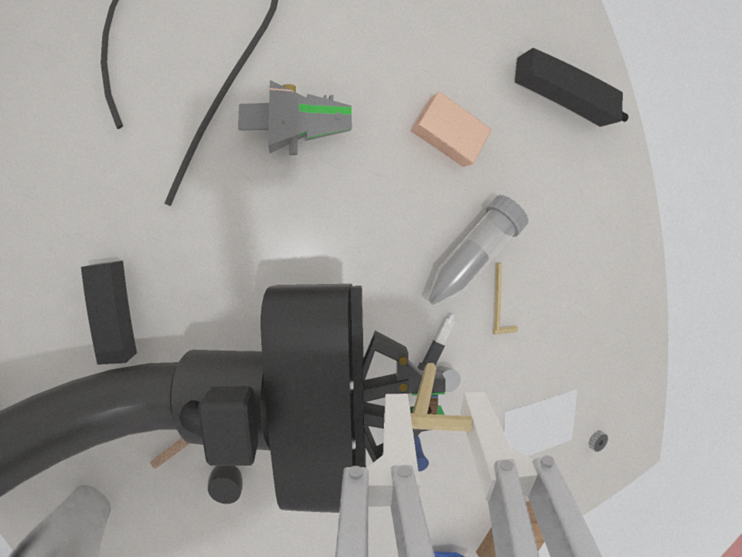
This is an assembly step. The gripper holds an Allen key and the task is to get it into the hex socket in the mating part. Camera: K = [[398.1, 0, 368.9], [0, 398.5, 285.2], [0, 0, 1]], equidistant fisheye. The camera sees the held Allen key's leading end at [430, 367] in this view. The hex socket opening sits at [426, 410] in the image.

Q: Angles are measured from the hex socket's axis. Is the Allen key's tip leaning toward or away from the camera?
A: It's leaning toward the camera.

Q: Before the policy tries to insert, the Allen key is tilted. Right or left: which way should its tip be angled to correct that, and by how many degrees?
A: Left, 2 degrees

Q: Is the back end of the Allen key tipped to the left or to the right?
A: left

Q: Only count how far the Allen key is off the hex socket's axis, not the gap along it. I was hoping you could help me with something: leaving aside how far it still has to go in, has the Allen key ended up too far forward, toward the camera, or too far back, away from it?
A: forward

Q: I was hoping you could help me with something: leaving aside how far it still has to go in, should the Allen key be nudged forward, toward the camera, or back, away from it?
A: back
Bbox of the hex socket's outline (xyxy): [420, 405, 431, 415]
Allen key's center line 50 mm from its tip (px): [420, 410]
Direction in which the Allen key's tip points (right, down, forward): [0.23, -0.16, 0.96]
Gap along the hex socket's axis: 0.4 mm
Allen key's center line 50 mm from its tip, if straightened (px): [426, 396]
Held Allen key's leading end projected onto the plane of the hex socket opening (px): [430, 367]
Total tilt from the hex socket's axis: 8 deg
